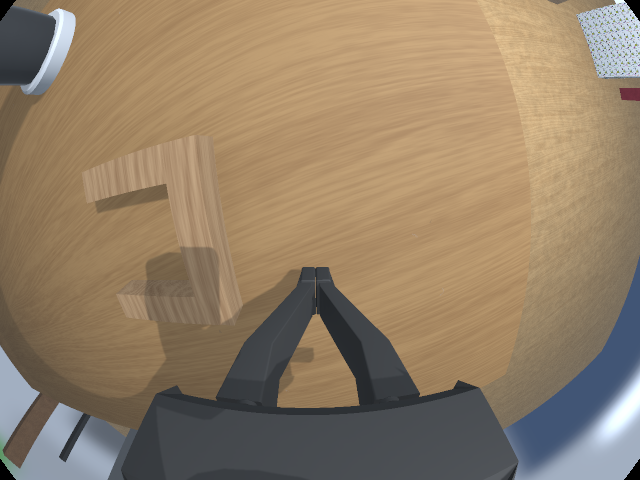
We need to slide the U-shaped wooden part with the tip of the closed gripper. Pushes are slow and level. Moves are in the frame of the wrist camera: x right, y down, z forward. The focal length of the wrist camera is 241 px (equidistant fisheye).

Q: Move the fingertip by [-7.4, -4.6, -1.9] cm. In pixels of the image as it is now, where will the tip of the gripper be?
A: [182, 203]

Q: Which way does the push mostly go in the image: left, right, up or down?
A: left

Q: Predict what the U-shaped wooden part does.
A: It slides, and turns counterclockwise by about 15° (seen from above).

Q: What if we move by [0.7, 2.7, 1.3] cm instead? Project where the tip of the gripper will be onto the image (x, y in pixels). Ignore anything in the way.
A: [326, 320]
